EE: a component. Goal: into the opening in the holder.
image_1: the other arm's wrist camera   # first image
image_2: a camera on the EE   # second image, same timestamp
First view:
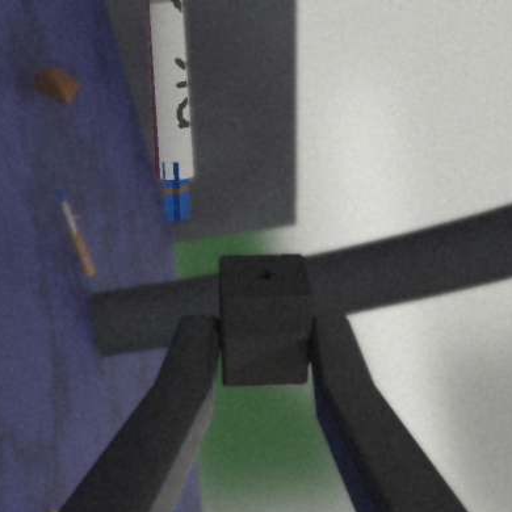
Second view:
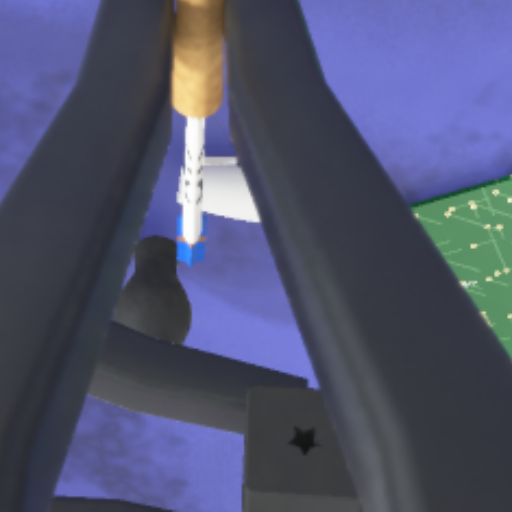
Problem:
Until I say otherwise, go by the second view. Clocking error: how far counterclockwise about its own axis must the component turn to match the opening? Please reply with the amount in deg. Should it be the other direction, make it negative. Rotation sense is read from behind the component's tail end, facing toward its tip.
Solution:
-4
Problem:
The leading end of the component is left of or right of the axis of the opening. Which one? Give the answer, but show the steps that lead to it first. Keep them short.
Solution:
Tip at [190, 256], opening at [304, 439]
Gap along the axis ≈ 22.6 mm
Pushed straight in, it lands at [190, 341]
Its miss has a component of 119.2 px left
Scale that way ≈ 6.2 px/mm
Offset = 119.2 / 6.2 = 19.2 mm
Final answer: Left
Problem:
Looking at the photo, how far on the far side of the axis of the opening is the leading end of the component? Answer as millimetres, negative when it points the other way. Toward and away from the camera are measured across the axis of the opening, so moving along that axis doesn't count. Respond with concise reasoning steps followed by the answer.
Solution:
The second view: tip at [190, 256], opening at [304, 439]
The first view: tip at [176, 217], opening at [264, 274]
Let g be the gap along the axis, d the offset away from the second view's camera, and s the offset to the right in the second view
s ≈ -19.2 mm
In the second view it looks 24.0 mm out along the axis: 0.5 g + 0.86 d + 0.08 s = 24.0
In the first view it looks 9.5 mm out along the axis: 0.87 g - 0.03 d + 0.5 s = 9.5
Solving: g = 22.5 mm, d = 16.6 mm
Final answer: +16.6
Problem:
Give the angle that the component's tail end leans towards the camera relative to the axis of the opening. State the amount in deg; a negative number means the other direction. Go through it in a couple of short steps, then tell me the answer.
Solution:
If it were straight, the component would be seen about 38° from end-on
It's seen about 38° from end-on
Its tail end leans 38 - 38 = 0°
Final answer: 0
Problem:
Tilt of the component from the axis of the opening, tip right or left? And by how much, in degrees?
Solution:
Left, 1°
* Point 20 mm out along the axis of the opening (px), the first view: [265, 185]
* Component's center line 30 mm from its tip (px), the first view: [166, 35]
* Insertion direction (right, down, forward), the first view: [-0.01, 0.84, 0.54]
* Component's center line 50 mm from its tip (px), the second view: [199, 17]
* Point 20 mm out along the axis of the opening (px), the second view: [312, 367]
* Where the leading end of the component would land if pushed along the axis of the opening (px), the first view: [182, 327]
